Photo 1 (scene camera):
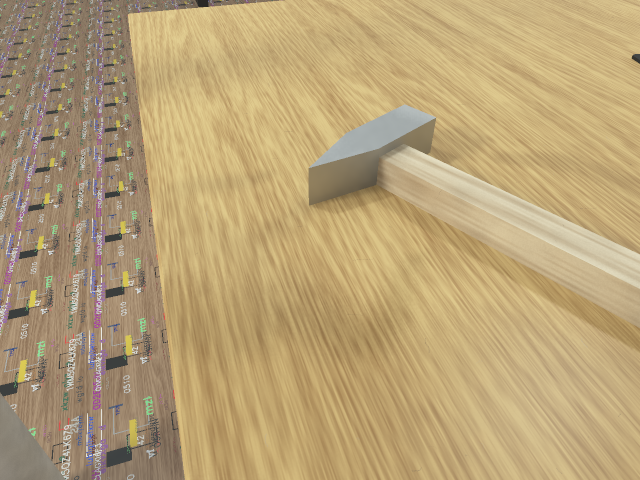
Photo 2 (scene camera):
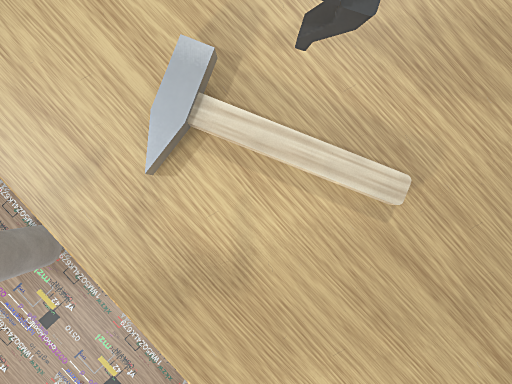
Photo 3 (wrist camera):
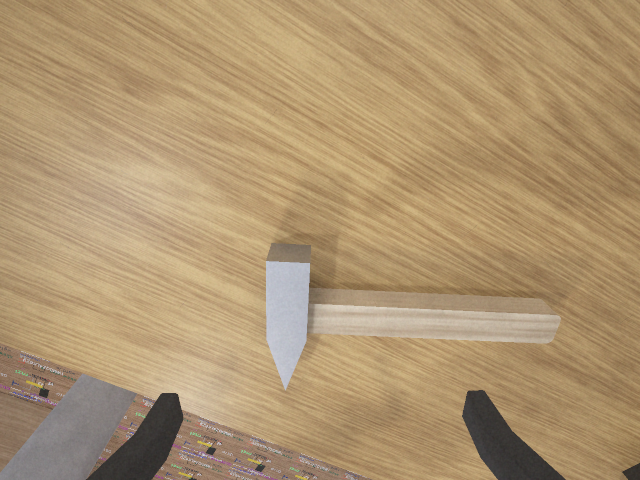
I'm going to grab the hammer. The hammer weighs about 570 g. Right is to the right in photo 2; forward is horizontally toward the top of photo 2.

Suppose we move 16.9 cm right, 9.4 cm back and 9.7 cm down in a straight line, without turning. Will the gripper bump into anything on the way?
No.
